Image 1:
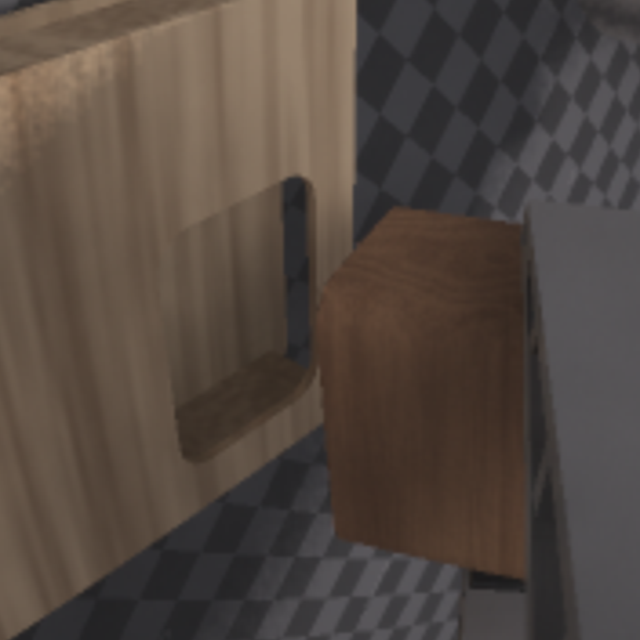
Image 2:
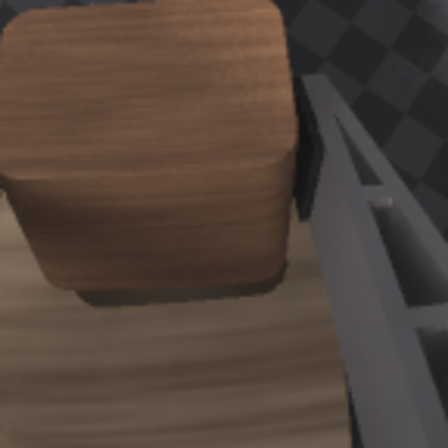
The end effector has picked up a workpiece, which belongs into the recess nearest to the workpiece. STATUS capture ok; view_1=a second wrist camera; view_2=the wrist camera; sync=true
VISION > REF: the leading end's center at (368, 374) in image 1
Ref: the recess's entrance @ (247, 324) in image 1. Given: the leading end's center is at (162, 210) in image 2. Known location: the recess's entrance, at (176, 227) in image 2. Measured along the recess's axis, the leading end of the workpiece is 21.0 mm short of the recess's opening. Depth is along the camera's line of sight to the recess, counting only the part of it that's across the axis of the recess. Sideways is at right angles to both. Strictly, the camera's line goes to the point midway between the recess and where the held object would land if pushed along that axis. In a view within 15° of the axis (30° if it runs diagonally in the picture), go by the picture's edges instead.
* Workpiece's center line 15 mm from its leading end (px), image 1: (491, 397)
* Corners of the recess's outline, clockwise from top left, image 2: (66, 160), (274, 144), (290, 291), (72, 308)
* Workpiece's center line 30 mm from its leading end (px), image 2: (143, 102)
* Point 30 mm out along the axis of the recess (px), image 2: (184, 199)
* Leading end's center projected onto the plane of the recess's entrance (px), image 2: (159, 228)
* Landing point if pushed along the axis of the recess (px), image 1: (245, 306)

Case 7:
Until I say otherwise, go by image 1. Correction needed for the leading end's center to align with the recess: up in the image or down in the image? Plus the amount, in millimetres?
Down, 2.0 mm

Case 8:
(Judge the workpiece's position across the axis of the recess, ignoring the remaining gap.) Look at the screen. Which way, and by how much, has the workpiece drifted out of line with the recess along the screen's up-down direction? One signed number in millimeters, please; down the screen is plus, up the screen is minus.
-2.0 mm

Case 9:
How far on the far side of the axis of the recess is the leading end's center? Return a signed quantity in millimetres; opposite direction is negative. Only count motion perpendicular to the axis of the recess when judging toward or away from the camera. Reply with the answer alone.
-2.2

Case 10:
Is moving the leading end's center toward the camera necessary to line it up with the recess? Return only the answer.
No

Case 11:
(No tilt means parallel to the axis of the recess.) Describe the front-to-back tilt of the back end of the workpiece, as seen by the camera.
Leaning away from the camera

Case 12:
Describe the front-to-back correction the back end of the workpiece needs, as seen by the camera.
Leaning toward the camera

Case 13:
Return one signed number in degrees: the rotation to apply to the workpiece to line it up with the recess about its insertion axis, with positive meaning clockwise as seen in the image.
-3

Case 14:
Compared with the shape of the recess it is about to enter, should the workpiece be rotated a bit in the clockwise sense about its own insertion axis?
No

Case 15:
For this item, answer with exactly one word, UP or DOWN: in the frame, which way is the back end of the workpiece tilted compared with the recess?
UP

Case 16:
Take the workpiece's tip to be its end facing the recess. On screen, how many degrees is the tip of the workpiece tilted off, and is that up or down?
17°, down
